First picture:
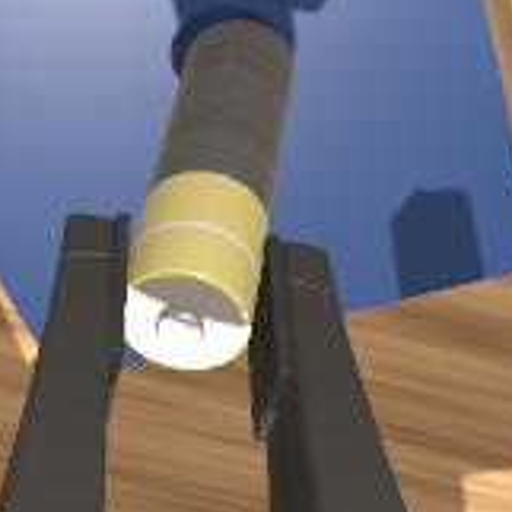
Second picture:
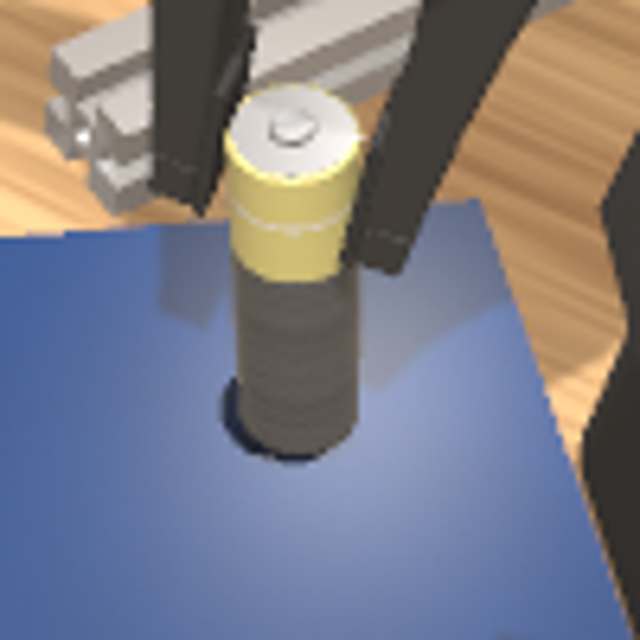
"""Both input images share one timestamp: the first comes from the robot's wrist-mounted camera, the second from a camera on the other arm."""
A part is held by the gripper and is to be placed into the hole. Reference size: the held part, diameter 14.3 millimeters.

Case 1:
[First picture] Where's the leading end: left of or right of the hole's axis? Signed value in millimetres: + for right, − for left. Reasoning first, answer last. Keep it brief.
Leading end at (240, 65), hole at (225, 53)
Gap along the axis ≈ 2.4 mm
Pushed straight in, it lands at (240, 55)
Its miss has a component of 14.9 px right
Scale that way ≈ 7.54 px/mm
Offset = 14.9 / 7.54 = 2.0 mm
So: 2.0

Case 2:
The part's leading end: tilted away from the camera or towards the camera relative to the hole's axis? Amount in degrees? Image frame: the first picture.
2° away

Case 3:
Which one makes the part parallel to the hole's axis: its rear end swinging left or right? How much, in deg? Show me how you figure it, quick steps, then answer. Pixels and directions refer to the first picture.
Leading end at (240, 65)
50 mm back along its center line: (181, 323)
If it were straight, that would be at (260, 334)
The difference has a component of 78.0 px left
At about 9.73 px/mm, that's 78.0 / 9.73 = 8.0 mm
Its rear end leans asin(8.0 / 50) = 9° that way, so its leading end points right
So: 9° right
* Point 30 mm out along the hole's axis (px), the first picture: (233, 194)
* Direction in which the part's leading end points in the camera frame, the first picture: [0.21, -0.65, 0.73]
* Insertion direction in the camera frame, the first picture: [0.04, -0.67, 0.74]
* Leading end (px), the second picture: (299, 408)
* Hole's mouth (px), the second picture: (280, 413)
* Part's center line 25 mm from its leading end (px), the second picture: (296, 278)
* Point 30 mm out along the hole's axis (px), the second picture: (318, 267)
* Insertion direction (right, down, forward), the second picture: [-0.01, 0.66, 0.75]
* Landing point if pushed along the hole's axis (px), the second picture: (296, 418)
